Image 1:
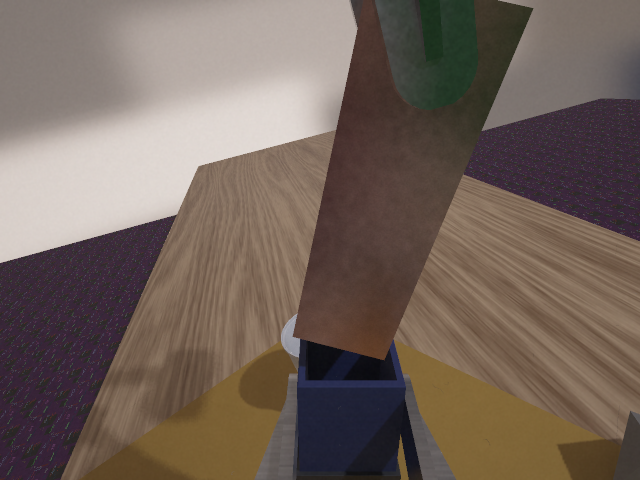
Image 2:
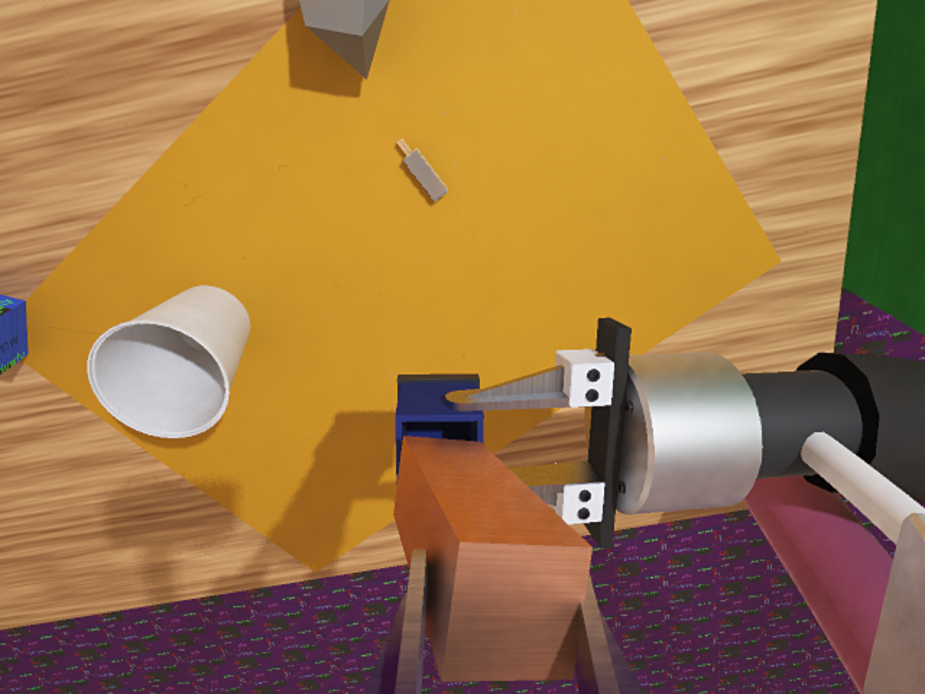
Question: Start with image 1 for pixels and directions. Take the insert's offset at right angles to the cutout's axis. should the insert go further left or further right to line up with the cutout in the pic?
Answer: further right

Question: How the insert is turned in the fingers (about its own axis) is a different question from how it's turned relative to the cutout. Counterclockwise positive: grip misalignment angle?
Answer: -7°

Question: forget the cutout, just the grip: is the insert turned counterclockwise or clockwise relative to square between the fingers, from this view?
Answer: clockwise

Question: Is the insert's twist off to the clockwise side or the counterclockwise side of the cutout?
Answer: clockwise

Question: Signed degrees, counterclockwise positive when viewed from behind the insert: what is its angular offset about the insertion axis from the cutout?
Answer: -9

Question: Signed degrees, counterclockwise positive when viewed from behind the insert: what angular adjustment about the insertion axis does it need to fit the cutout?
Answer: +9

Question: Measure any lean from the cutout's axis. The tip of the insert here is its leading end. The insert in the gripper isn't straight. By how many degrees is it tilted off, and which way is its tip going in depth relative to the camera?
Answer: 9°, tip away from the camera

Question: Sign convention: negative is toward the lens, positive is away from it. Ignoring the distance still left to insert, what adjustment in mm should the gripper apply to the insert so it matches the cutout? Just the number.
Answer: -1

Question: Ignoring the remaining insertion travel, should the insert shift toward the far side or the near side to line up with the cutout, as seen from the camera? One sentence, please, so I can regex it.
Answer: It should shift toward the near side.

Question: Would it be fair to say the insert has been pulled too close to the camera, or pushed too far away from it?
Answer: pushed

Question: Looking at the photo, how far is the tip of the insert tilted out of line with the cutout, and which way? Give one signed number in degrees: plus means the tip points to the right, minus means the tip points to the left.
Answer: -11°
